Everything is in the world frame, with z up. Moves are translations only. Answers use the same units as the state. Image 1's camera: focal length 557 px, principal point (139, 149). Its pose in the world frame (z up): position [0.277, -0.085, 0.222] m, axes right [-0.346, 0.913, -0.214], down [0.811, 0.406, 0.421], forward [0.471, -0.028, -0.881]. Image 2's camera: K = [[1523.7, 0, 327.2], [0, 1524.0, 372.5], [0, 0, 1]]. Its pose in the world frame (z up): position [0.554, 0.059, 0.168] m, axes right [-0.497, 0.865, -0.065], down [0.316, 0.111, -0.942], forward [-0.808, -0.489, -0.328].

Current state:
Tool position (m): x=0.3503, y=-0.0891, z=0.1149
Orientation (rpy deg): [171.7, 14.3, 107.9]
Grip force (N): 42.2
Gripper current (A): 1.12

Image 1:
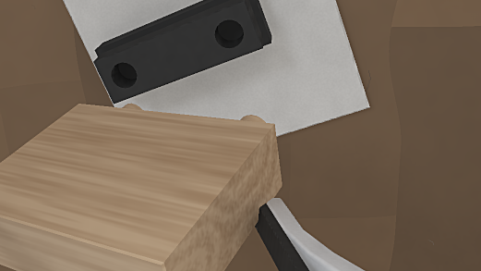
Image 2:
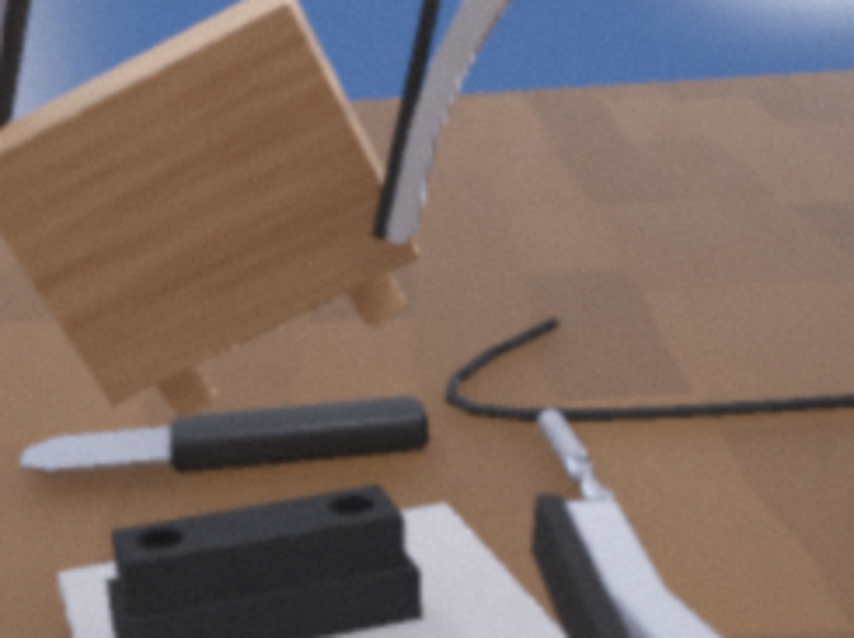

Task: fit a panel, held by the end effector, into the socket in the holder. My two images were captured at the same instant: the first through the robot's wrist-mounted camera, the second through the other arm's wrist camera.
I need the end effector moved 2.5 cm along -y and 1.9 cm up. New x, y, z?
x=0.3503, y=-0.1141, z=0.1339

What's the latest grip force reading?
42.2 N
